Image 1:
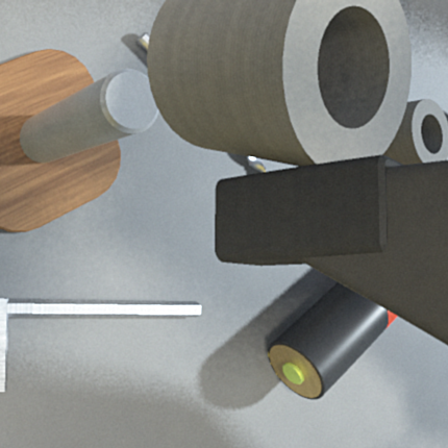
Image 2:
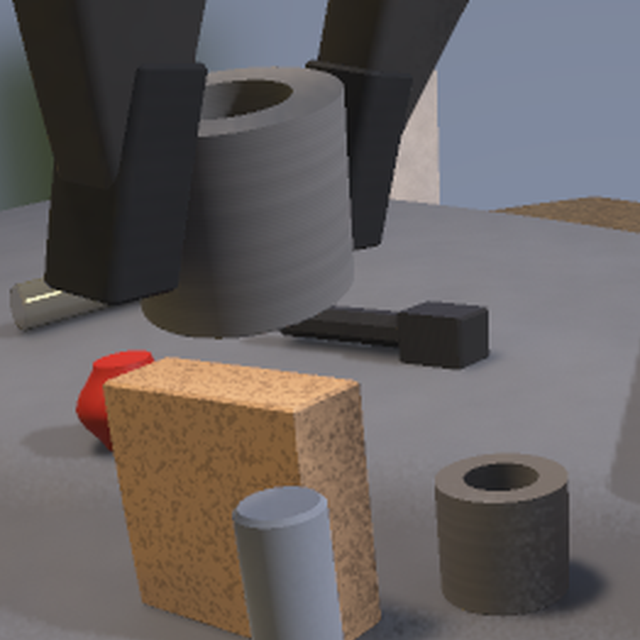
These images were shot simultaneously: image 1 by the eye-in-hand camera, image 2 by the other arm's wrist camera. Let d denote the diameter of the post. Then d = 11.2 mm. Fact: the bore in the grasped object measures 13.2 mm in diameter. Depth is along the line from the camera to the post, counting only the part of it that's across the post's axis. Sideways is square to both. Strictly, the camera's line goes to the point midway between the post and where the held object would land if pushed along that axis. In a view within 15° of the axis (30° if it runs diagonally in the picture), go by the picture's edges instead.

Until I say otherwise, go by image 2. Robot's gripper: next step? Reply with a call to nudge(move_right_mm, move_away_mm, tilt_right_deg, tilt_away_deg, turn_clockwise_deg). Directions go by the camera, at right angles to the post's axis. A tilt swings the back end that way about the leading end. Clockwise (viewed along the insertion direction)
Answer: nudge(0.9, -0.7, 2, 15, 0)
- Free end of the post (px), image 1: [132, 99]
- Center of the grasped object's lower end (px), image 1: [219, 61]
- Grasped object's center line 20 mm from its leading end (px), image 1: [346, 66]
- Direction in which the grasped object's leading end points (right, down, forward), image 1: [-0.64, -0.30, 0.71]
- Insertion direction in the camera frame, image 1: [-0.56, -0.08, 0.82]
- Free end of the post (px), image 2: [278, 502]
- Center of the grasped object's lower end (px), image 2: [247, 287]
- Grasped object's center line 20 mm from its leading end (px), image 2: [227, 111]
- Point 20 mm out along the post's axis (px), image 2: [259, 333]
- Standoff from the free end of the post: 25.1 mm
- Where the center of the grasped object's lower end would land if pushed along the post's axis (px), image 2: [271, 501]
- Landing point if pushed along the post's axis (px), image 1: [126, 98]

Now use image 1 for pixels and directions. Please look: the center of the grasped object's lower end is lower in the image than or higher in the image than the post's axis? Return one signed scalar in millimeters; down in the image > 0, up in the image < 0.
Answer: -0.6

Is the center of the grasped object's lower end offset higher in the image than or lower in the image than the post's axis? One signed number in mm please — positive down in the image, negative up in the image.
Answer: -0.6
